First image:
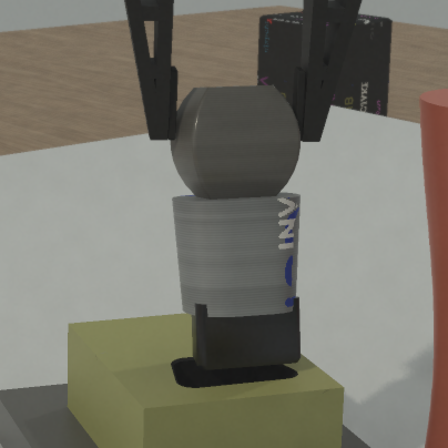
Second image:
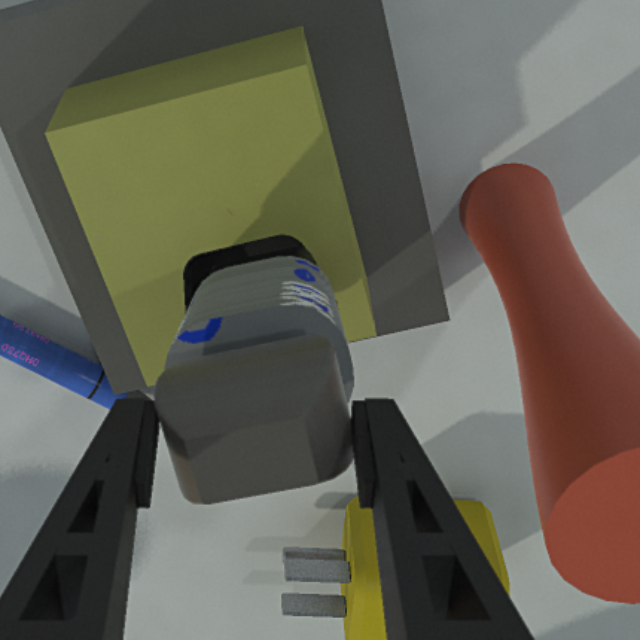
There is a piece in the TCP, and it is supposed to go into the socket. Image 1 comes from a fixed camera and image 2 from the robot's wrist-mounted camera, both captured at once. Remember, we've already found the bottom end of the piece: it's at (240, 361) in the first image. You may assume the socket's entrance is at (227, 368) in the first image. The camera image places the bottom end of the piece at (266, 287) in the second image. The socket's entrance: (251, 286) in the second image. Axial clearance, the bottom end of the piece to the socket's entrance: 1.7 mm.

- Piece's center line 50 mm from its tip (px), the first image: (235, 156)
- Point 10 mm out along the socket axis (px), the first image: (229, 329)
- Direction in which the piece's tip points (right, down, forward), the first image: [0.03, 1.00, 0.04]
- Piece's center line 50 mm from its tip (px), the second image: (256, 404)
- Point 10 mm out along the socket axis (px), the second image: (251, 312)
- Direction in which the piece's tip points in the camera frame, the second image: [0.04, -0.34, 0.94]
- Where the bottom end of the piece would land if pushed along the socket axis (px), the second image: (266, 283)
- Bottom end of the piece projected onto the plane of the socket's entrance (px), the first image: (240, 367)
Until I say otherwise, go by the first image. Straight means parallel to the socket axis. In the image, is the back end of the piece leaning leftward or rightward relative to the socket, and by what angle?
Leftward, 3°
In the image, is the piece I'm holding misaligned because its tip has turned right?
Yes
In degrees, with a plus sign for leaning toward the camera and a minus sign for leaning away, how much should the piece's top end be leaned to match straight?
+10°
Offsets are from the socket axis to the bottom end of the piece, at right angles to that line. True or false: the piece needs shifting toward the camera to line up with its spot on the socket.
True
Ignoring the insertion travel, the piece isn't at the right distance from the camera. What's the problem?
It's too far from the camera.
